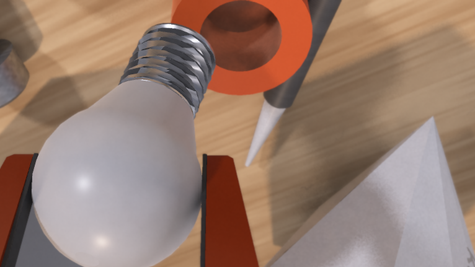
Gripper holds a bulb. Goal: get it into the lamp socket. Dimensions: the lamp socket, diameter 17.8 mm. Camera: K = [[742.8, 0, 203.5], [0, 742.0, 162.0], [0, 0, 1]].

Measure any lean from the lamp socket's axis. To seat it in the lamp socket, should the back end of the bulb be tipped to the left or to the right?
right
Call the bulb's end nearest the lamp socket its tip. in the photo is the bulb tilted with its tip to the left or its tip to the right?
right
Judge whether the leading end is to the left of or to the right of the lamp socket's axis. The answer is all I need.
Left
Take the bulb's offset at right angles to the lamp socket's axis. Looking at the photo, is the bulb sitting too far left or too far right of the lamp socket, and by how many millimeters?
Too far left, 13.1 mm
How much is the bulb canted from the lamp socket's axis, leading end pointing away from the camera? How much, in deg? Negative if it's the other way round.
-13
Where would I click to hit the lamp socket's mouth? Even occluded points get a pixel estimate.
(240, 37)
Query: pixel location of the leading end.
(178, 51)
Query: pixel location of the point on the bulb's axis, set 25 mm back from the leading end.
(138, 141)
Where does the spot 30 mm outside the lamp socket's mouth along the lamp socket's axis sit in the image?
(244, 121)
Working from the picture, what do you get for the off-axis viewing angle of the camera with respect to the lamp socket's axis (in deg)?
31
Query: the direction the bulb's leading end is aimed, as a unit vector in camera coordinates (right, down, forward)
[0.28, -0.77, 0.57]
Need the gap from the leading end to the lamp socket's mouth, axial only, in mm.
6.9
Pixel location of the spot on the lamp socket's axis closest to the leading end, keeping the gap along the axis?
(241, 54)
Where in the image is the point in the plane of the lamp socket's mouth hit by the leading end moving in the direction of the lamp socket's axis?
(180, 34)
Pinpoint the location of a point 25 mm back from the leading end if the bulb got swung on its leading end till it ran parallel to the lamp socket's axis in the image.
(173, 124)
